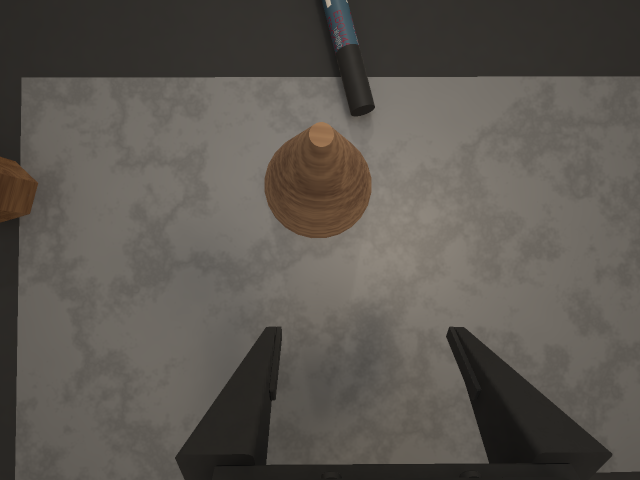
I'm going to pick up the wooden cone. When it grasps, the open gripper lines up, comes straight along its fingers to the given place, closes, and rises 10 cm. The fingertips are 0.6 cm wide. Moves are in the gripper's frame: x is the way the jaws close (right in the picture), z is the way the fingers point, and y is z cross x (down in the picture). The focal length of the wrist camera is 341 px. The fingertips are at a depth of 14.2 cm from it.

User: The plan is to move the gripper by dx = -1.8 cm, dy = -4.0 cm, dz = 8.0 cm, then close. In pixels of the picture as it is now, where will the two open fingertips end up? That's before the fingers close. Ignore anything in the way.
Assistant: (257, 168) and (383, 169)

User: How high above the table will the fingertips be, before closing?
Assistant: 4.0 cm

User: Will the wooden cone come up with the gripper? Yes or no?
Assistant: Yes
